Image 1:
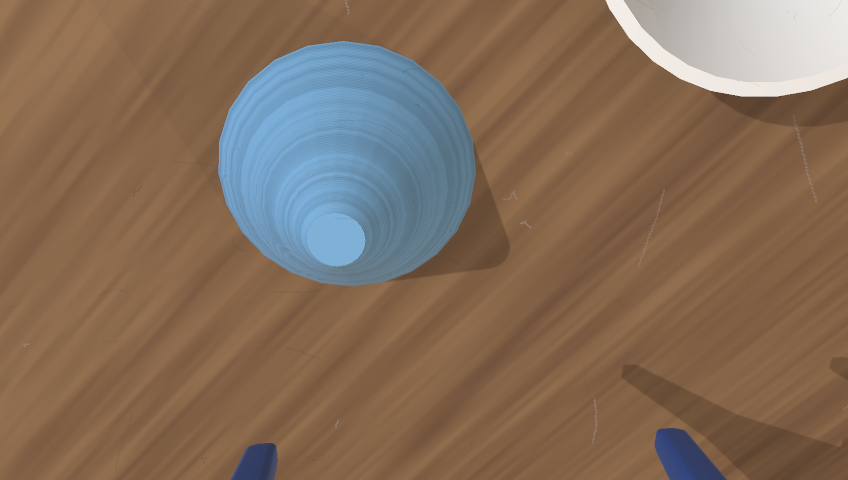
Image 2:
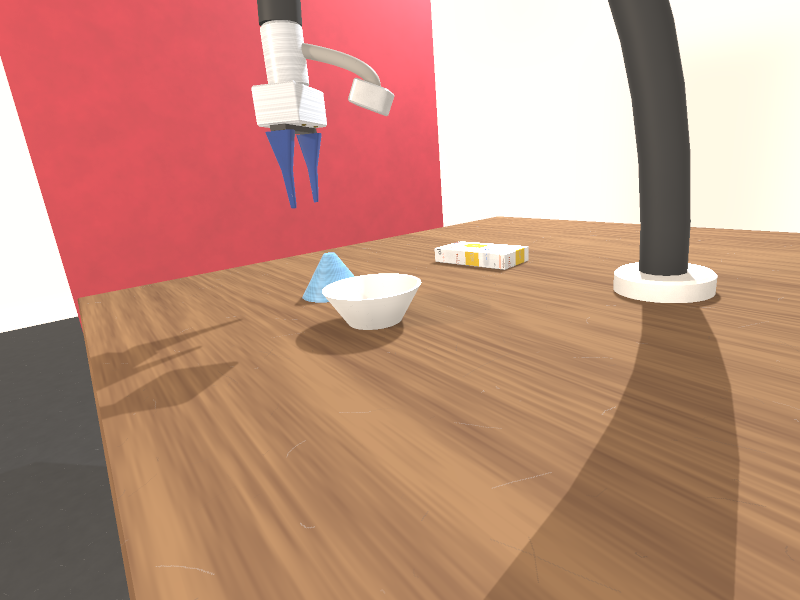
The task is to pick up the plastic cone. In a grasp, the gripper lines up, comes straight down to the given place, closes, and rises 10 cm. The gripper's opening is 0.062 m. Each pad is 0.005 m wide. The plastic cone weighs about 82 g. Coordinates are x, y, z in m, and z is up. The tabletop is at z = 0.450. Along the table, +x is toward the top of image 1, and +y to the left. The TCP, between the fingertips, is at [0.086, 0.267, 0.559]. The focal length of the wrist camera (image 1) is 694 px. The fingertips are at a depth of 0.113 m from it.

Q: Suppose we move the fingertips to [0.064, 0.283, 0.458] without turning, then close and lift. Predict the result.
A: A finger catches its edge, and pushes it aside.
